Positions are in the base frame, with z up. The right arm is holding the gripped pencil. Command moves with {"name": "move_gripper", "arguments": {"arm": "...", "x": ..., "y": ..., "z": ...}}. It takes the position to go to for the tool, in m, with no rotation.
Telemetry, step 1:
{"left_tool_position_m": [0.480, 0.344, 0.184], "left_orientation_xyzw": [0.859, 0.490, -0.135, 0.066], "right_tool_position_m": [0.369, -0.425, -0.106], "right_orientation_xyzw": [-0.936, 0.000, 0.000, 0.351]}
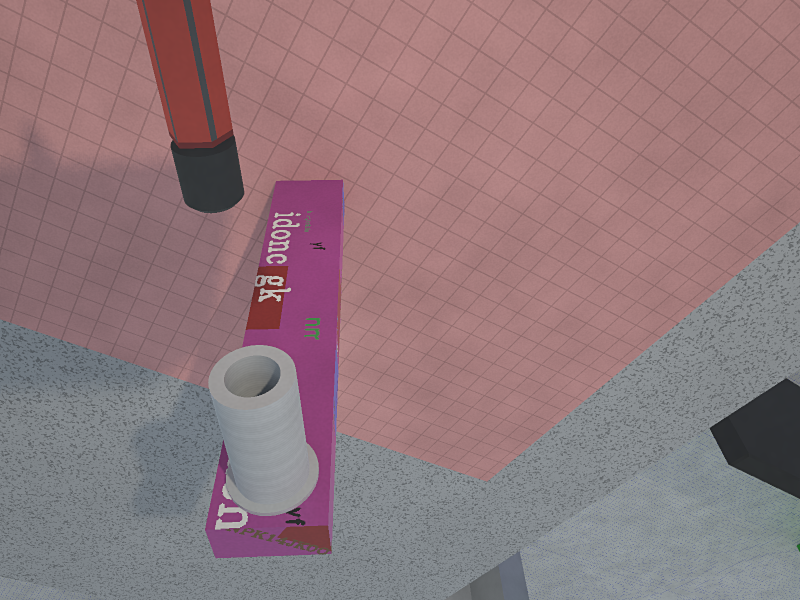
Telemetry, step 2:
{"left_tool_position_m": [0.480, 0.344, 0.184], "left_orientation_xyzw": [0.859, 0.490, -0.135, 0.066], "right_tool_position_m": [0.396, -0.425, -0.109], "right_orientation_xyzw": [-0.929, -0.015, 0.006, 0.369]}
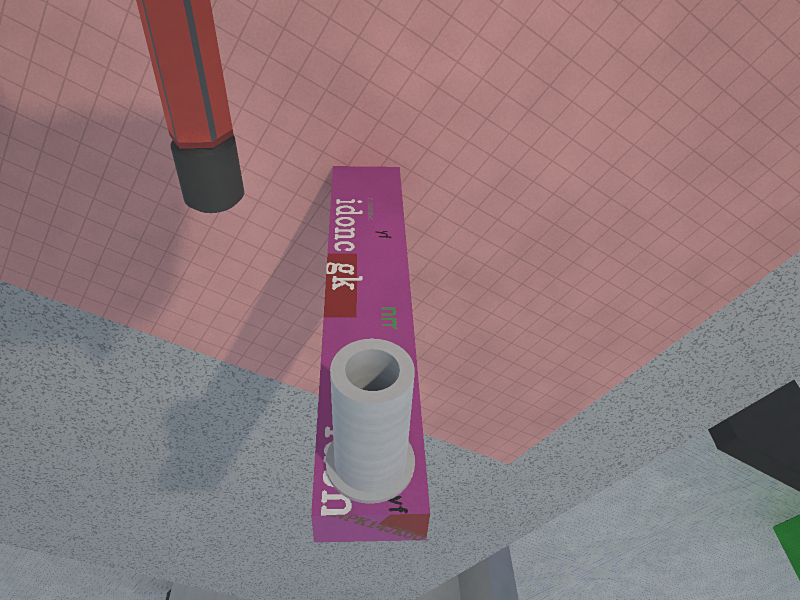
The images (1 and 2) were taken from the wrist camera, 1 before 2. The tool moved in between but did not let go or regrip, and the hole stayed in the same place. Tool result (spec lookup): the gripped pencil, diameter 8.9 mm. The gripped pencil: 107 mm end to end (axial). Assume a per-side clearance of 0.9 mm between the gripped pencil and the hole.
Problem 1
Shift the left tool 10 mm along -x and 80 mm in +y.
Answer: {"name": "move_gripper", "arguments": {"arm": "left", "x": 0.470, "y": 0.424, "z": 0.184}}
